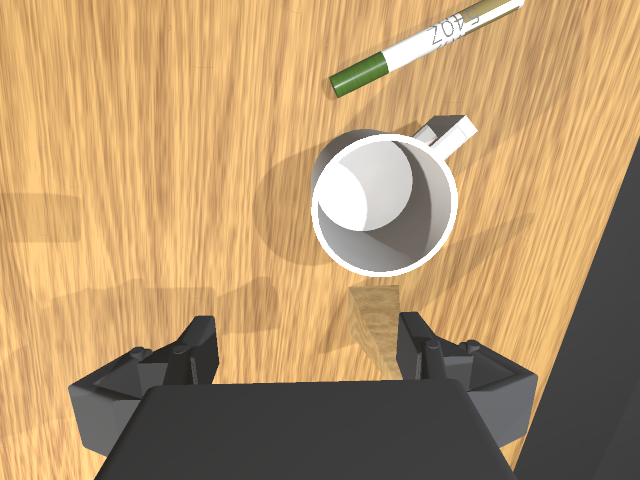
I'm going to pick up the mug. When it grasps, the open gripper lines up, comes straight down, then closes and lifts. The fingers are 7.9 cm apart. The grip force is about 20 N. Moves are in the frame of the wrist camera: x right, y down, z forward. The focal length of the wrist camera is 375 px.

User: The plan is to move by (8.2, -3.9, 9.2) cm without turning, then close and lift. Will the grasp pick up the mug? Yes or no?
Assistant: No

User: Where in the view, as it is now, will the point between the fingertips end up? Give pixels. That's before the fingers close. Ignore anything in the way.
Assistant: (432, 246)

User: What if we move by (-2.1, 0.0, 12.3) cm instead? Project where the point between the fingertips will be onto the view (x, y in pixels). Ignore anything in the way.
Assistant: (285, 296)

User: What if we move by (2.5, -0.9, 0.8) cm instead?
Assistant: (362, 313)
